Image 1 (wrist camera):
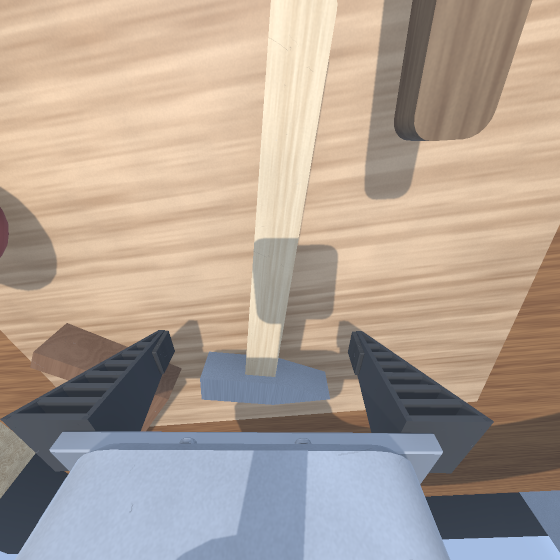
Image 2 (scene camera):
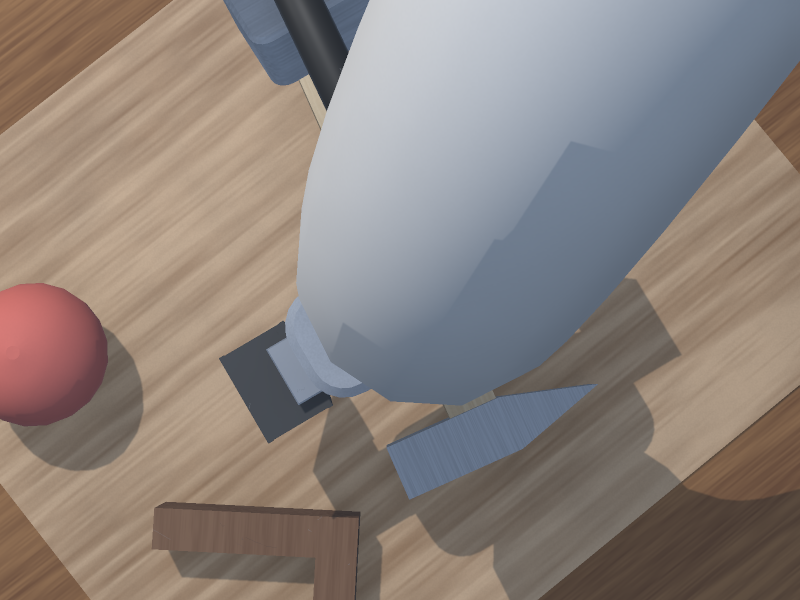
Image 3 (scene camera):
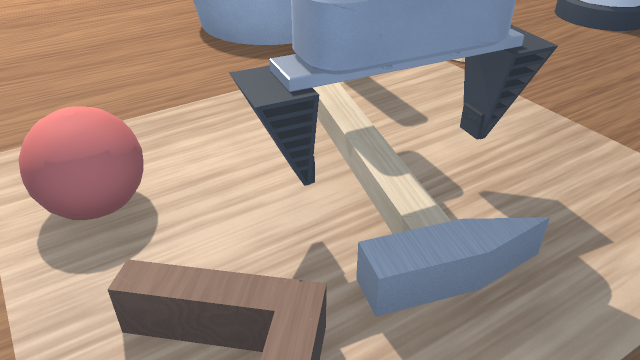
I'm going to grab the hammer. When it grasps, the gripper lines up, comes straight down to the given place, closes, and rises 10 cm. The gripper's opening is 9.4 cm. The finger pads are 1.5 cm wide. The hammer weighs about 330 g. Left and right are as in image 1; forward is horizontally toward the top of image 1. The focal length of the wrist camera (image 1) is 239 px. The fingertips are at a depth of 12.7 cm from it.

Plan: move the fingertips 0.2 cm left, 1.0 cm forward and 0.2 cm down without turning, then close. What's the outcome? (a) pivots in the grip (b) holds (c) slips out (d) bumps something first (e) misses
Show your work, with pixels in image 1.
Open fingertips: [166, 323] and [348, 324]
Their height above the table: 3.1 cm
Way in: clear.
Between the pads: nothing. They close 1.3 cm short of it.
Answer: e
